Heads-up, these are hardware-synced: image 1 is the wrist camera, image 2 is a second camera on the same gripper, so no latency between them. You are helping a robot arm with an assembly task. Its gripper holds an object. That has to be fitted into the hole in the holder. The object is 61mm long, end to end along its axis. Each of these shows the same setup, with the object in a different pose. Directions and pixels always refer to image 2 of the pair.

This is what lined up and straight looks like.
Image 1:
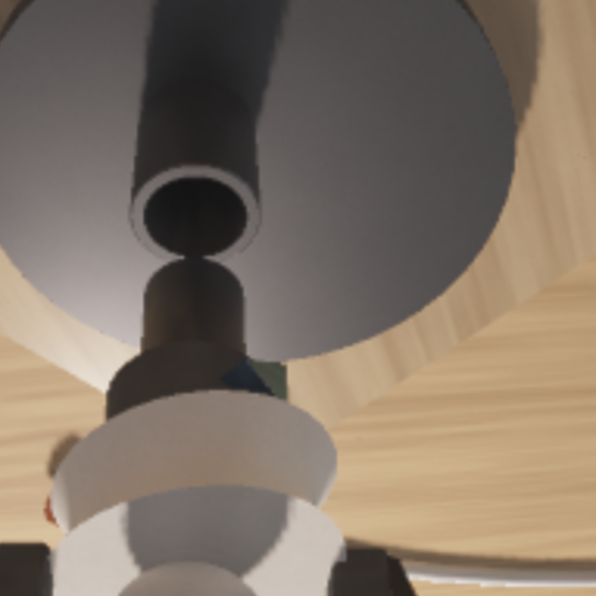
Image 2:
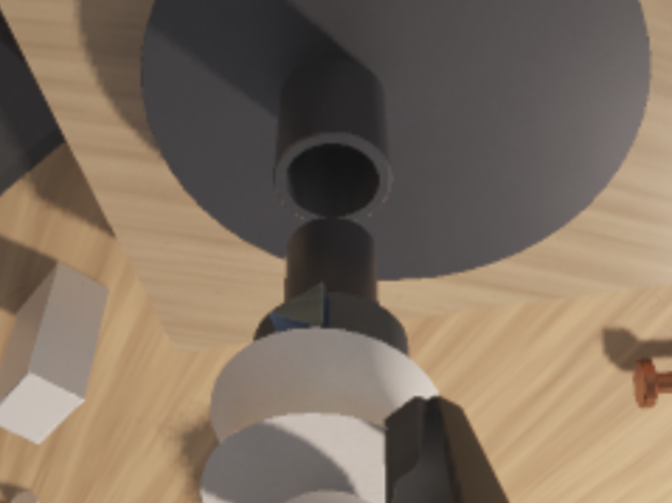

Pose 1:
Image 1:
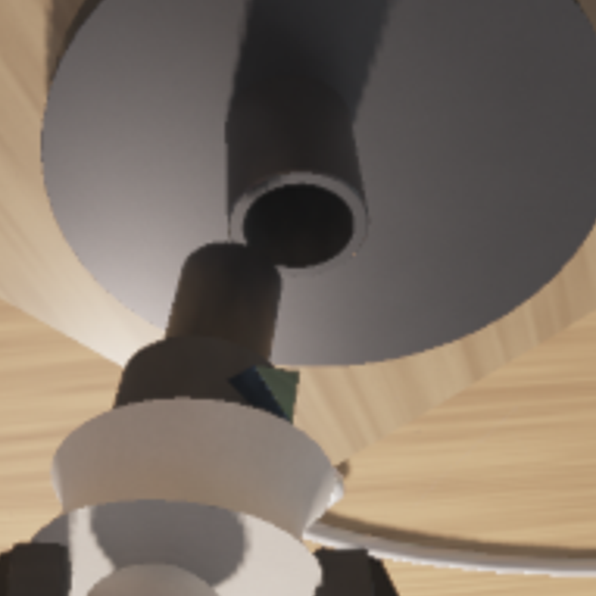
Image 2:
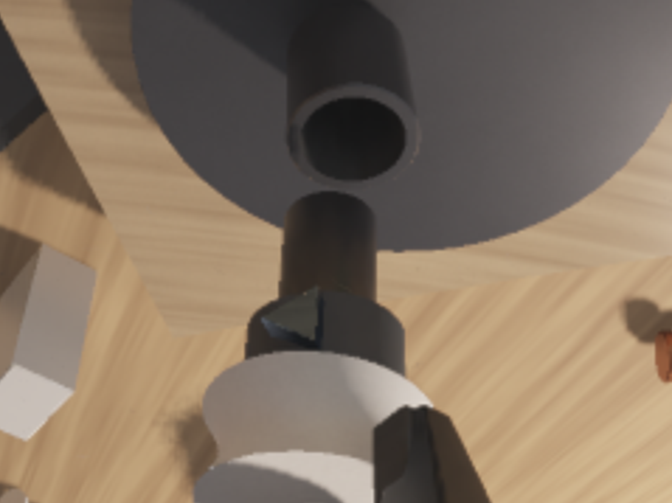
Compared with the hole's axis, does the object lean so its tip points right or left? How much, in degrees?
right, 3.8°

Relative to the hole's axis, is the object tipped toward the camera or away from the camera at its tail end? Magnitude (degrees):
away, 9.0°
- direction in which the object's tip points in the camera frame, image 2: [0.05, -0.89, 0.45]
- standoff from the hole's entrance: 0.85 cm

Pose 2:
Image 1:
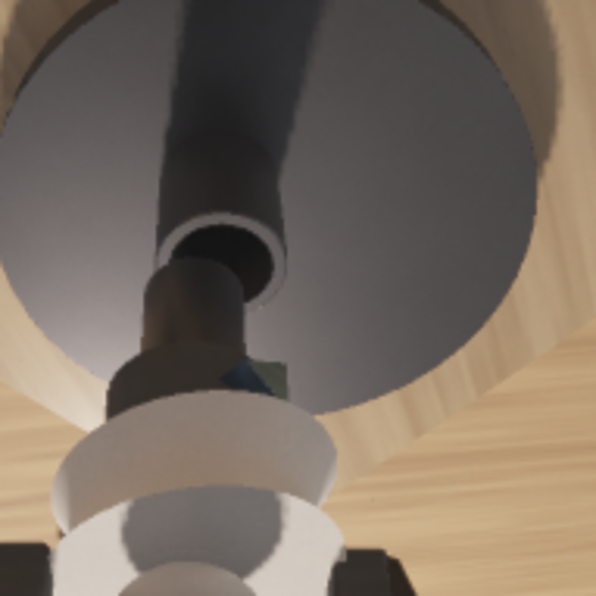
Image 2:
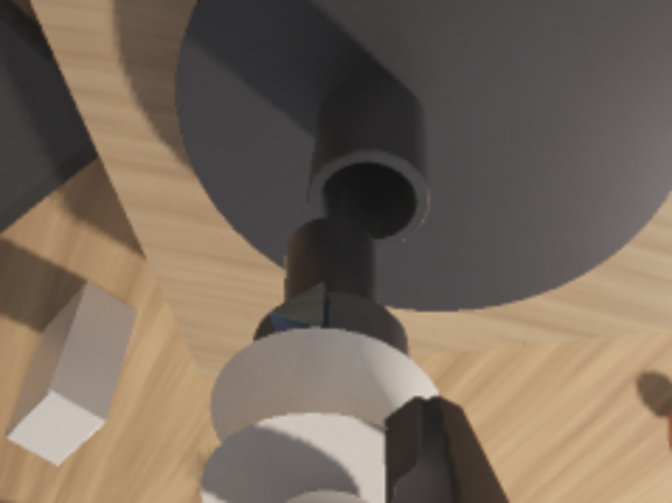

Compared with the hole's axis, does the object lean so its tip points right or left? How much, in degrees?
left, 3.1°

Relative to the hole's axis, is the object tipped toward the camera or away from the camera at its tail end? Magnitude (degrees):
away, 2.5°
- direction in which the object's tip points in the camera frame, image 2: [0.03, -0.79, 0.61]
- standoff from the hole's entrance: 1.20 cm

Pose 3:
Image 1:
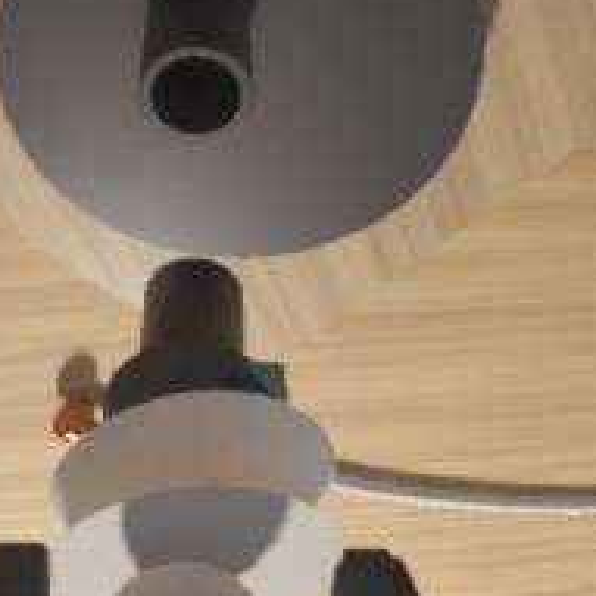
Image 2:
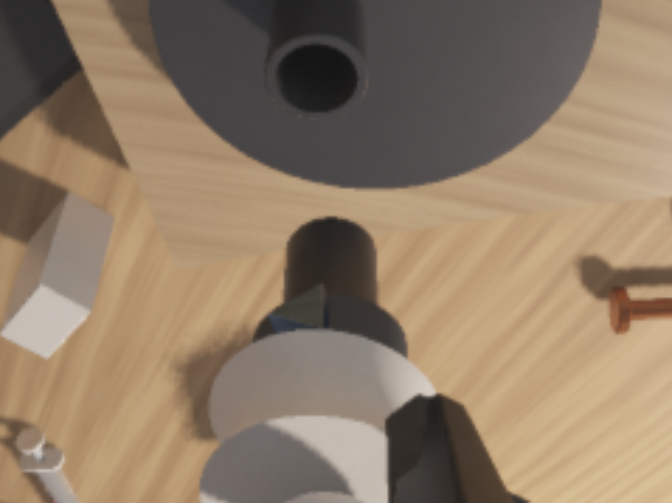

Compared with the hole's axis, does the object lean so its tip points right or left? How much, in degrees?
right, 0.1°

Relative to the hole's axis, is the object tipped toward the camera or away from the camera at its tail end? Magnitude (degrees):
away, 0.3°
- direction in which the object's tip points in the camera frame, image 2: [0.03, -0.80, 0.60]
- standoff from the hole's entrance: 5.10 cm
